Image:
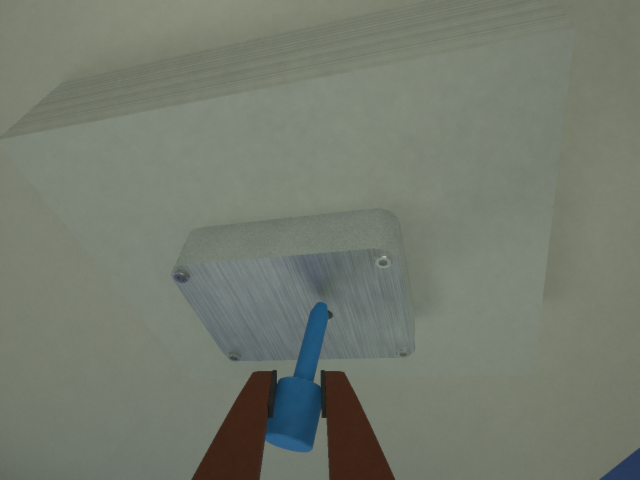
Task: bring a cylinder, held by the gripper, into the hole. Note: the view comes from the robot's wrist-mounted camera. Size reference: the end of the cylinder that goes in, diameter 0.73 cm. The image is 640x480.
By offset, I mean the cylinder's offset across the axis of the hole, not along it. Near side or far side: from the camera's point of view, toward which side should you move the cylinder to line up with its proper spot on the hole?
Far side

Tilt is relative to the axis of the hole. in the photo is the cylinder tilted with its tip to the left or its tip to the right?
right

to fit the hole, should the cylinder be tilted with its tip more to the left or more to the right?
left

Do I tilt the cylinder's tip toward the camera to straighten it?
No.

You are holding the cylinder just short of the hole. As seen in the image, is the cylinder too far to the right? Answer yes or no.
No

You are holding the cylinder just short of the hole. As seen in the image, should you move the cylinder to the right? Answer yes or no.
Yes

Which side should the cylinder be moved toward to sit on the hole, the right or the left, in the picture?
right
